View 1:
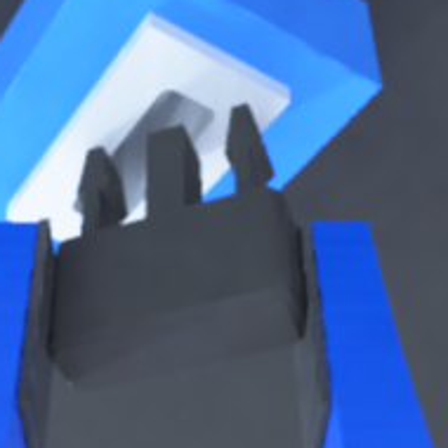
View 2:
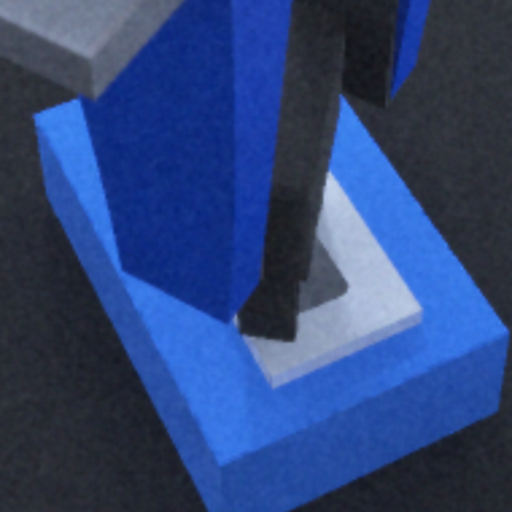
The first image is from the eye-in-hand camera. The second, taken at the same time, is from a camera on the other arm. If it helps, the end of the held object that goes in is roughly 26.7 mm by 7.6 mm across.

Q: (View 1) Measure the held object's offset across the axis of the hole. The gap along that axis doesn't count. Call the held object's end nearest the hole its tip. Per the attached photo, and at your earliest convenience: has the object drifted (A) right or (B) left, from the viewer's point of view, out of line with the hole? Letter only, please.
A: A

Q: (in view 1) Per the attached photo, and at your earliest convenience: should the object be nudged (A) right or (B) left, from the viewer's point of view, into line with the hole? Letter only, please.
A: B

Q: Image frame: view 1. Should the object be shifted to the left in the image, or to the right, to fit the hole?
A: It should be shifted to the left.

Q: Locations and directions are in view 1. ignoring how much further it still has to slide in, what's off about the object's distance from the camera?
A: it's too close

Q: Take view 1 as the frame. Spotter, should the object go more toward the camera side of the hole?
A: No

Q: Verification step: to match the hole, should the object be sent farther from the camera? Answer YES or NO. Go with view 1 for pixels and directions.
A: YES

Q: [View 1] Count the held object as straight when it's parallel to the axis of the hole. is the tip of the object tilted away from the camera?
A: yes

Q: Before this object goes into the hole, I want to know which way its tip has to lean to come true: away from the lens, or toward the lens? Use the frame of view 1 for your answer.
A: Toward the lens

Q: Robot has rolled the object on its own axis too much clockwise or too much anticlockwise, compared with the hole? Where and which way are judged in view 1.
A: clockwise

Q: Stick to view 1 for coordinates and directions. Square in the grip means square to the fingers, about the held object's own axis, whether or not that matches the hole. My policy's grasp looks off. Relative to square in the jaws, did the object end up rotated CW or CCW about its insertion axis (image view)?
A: CCW

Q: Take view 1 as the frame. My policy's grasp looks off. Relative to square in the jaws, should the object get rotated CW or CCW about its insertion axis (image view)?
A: CW

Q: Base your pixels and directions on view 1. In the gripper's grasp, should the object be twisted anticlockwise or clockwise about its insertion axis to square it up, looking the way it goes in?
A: Clockwise
